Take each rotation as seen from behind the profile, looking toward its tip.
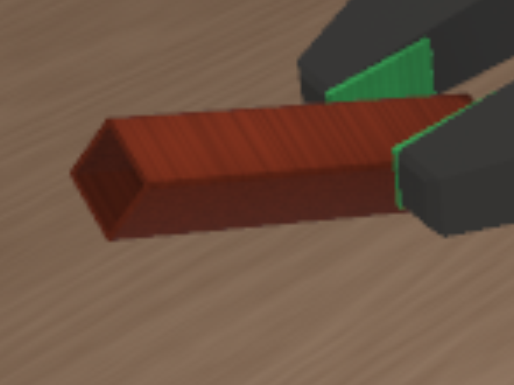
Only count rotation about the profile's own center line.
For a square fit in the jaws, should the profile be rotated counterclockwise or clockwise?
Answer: Clockwise
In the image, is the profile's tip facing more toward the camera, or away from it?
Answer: Toward
